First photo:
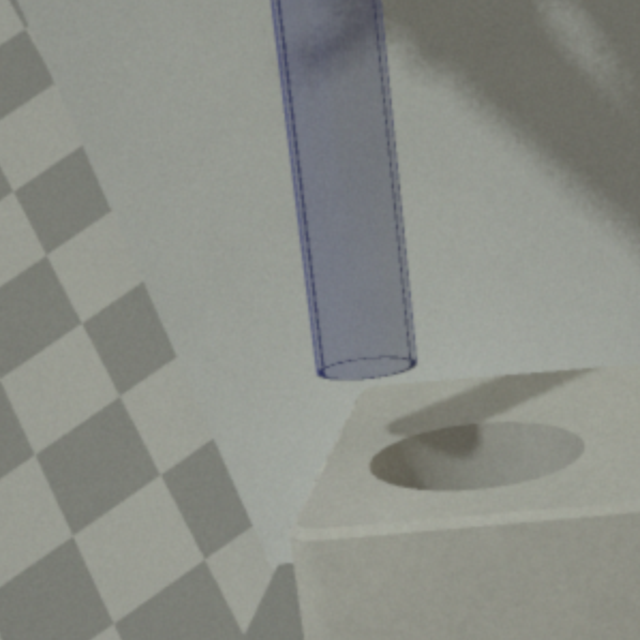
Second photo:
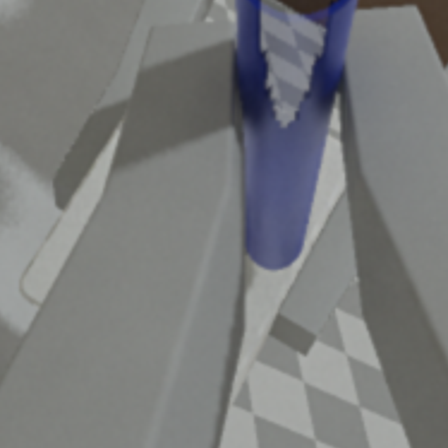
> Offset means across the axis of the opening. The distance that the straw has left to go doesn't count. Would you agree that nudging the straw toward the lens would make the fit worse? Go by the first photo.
No
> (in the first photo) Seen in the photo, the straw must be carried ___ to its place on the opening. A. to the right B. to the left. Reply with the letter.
A
